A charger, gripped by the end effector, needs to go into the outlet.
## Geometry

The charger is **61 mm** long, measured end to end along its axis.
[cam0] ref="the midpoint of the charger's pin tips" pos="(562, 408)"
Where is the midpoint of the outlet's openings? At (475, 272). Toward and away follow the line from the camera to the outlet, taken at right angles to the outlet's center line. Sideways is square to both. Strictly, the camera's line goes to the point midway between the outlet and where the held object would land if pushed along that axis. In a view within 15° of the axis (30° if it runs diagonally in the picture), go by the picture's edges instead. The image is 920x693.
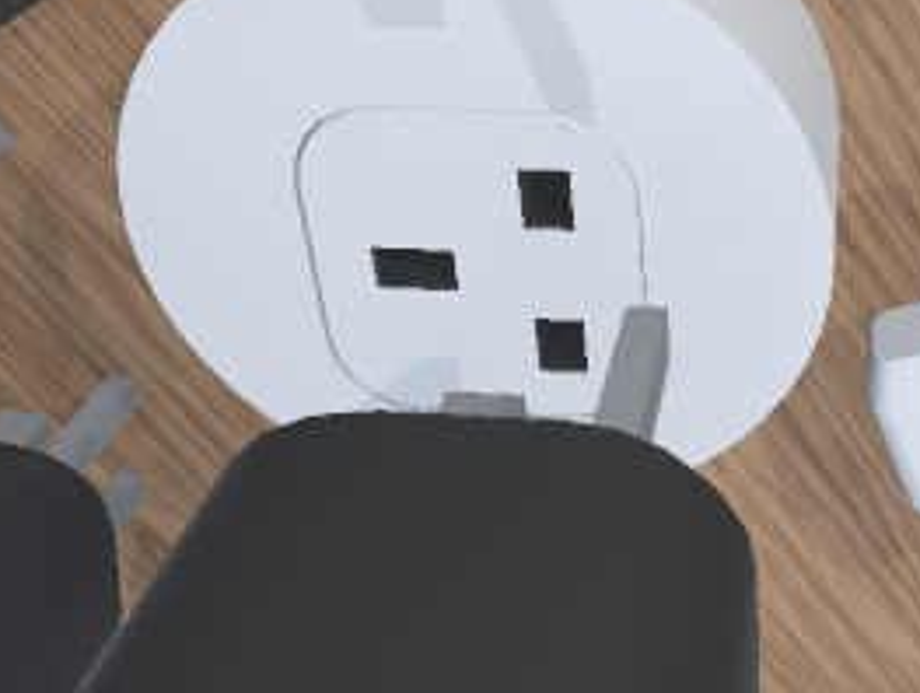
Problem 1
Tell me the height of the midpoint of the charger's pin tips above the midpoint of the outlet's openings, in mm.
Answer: 19.2

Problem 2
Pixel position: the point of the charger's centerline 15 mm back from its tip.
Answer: (514, 555)

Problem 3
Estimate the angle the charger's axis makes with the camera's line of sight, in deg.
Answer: 51

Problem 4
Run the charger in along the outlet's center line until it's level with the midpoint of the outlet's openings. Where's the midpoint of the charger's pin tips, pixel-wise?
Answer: (606, 269)

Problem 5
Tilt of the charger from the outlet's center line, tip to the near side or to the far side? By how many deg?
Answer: 0 degrees

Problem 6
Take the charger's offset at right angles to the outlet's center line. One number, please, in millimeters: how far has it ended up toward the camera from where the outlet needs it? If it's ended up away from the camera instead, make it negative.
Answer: +7.2 mm

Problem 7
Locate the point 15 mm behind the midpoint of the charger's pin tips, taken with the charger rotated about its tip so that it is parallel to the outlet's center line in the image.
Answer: (514, 555)
